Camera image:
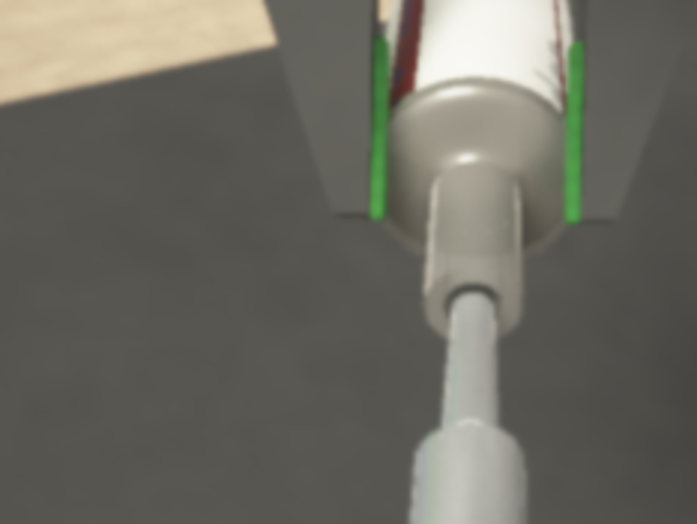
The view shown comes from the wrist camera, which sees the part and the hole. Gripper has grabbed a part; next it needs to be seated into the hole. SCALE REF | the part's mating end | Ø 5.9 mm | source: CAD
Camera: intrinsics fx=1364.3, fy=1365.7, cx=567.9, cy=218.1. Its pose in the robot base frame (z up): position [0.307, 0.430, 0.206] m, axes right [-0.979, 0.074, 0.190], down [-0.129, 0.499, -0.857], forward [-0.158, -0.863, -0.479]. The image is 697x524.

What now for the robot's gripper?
It's lined up and straight, so slide it straight in.
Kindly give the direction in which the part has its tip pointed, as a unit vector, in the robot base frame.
[-0.02, -1.00, 0.08]
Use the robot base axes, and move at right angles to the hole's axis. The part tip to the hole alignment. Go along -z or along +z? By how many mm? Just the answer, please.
0.0 mm
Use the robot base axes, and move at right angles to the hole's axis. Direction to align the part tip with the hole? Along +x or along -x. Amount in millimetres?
0.0 mm
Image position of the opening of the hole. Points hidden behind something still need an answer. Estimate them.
[473, 306]
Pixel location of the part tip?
[473, 309]
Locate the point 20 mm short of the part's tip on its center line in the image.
[470, 429]
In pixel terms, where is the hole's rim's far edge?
[472, 329]
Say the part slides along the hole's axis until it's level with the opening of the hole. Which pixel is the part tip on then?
[473, 306]
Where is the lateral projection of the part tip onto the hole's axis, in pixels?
[473, 309]
